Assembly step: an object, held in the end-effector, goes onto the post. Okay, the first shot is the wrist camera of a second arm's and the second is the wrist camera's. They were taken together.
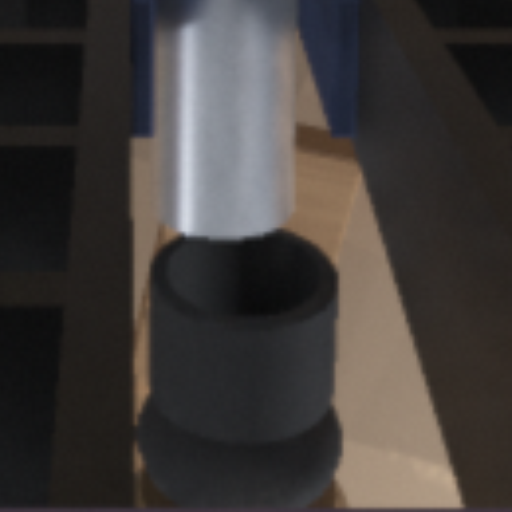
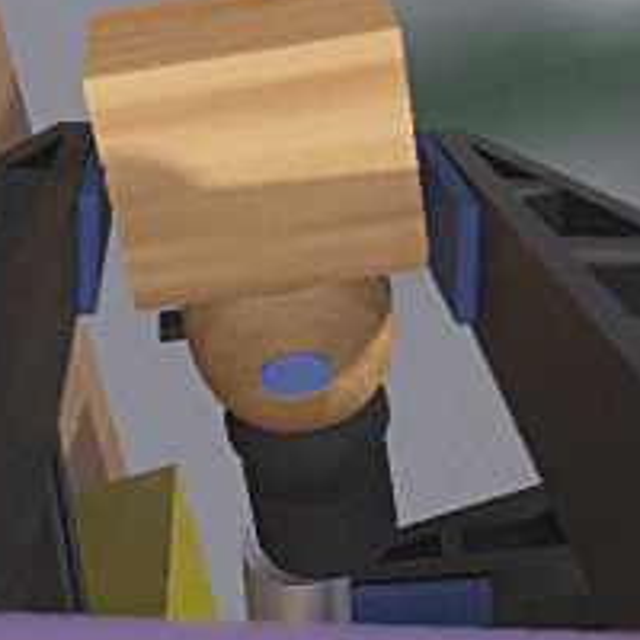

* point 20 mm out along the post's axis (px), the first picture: [218, 395]
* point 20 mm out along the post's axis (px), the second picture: [287, 421]
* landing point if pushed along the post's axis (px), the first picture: [244, 224]
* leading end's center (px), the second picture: [326, 524]
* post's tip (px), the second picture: [294, 542]
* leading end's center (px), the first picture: [244, 271]
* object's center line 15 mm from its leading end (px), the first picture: [240, 407]
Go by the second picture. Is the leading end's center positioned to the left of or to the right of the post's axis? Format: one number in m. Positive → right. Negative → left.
0.0042
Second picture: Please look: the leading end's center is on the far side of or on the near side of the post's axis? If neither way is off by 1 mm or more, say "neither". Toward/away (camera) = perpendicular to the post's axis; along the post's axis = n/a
near side
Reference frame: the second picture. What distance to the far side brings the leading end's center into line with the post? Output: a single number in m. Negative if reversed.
0.0017
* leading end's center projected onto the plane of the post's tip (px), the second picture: [327, 552]
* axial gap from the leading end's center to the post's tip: 0.0048 m
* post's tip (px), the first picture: [220, 205]
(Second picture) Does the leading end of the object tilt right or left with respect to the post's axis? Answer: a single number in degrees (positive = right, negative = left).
6
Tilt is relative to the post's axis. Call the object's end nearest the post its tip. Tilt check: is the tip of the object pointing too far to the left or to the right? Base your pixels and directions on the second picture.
right
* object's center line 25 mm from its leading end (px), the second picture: [298, 368]
